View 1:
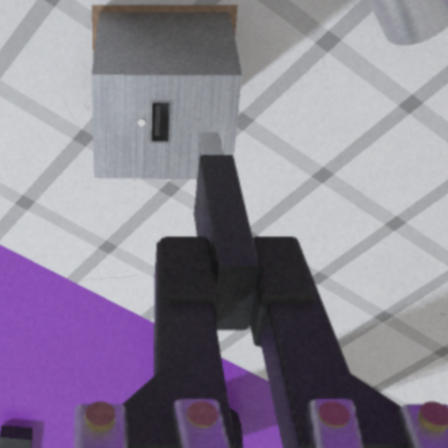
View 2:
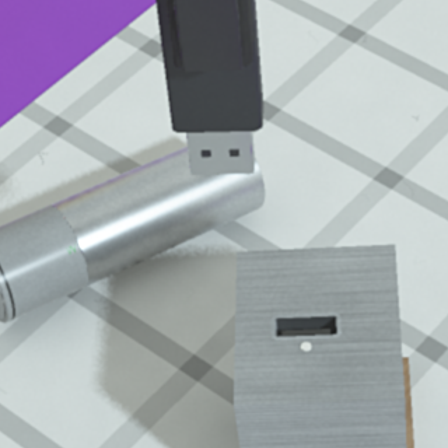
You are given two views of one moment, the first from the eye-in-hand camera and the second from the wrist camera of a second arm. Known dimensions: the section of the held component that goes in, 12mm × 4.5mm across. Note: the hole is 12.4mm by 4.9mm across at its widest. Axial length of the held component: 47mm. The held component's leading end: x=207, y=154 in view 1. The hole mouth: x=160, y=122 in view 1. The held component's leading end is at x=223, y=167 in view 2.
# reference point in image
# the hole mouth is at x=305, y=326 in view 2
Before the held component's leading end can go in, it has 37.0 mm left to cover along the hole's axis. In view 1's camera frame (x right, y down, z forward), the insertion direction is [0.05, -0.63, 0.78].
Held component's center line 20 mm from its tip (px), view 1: x=217, y=208
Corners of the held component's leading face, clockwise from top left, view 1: x=199, y=131, x=219, y=131, x=214, y=176, x=195, y=176
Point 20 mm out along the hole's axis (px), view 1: x=161, y=162
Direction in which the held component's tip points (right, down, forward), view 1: [0.00, -0.64, 0.77]
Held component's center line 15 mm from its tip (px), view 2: x=216, y=107
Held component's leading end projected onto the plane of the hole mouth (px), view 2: x=240, y=292
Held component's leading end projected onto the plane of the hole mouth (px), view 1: x=199, y=78
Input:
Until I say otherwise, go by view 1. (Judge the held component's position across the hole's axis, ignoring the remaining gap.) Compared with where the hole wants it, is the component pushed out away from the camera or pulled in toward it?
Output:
Pulled in
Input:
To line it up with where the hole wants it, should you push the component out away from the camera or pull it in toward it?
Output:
Push out
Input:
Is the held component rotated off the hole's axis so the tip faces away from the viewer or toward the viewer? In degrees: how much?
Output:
1° toward
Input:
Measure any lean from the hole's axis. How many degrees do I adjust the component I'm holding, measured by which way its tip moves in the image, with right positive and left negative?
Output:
3°
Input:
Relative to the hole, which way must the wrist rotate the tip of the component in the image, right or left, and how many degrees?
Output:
Right, 3 degrees
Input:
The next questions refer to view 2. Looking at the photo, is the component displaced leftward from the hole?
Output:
Yes
